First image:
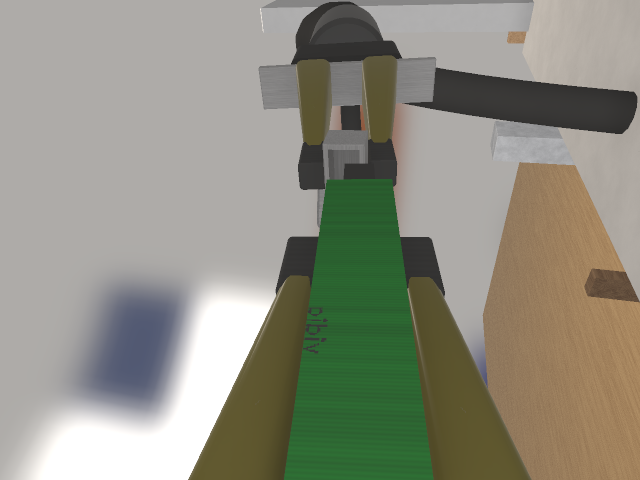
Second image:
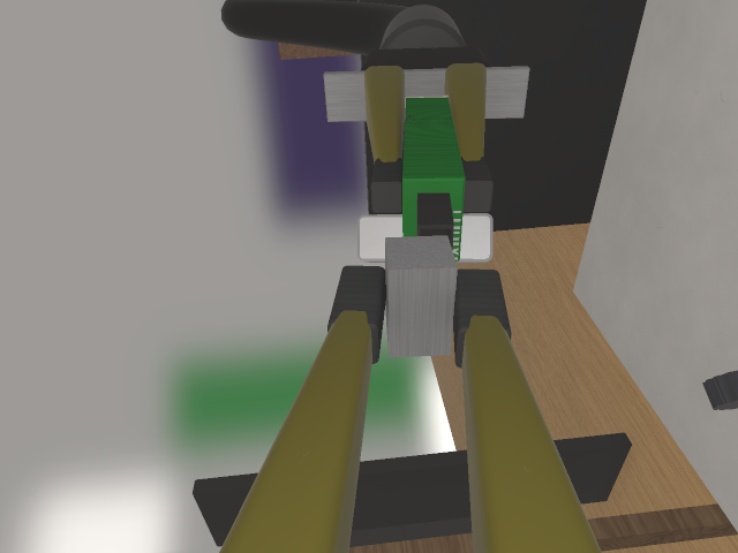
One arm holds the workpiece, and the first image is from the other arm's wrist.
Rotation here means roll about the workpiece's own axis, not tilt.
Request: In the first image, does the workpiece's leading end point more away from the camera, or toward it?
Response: Toward
